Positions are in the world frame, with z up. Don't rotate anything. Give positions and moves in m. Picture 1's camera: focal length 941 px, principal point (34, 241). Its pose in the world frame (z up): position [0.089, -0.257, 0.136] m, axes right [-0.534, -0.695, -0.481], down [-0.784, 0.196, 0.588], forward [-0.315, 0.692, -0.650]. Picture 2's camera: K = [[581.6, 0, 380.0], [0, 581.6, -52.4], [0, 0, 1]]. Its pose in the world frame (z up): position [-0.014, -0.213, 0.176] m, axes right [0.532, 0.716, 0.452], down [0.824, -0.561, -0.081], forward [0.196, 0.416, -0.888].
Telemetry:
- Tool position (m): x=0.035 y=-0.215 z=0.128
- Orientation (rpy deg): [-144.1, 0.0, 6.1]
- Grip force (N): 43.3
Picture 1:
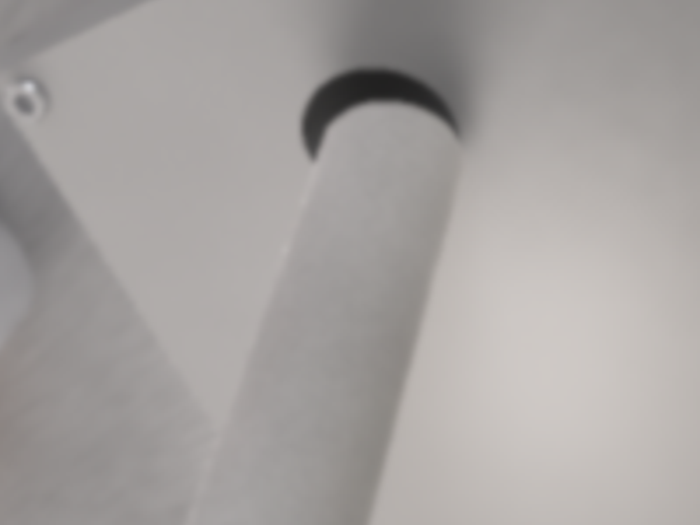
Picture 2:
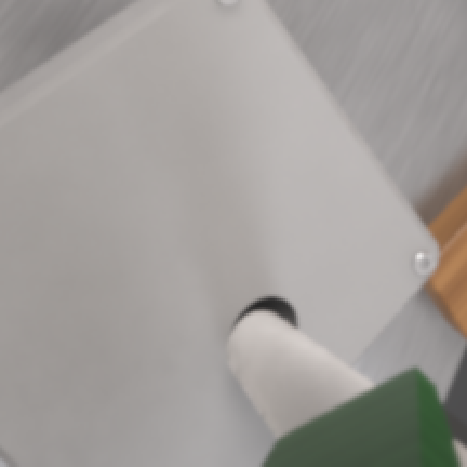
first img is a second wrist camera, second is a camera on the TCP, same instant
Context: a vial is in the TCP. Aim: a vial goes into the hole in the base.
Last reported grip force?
43.3 N
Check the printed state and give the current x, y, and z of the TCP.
x=0.035 y=-0.215 z=0.128
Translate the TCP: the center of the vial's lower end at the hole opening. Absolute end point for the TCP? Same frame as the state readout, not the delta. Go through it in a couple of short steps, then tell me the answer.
Now at x=0.035 y=-0.215 z=0.128
Move by x=0.000 y=0.002 z=-0.002
x: 0.035 + 0.000 = 0.035
y: -0.215 + 0.002 = -0.213
z: 0.128 - 0.002 = 0.126
Answer: x=0.035 y=-0.213 z=0.126
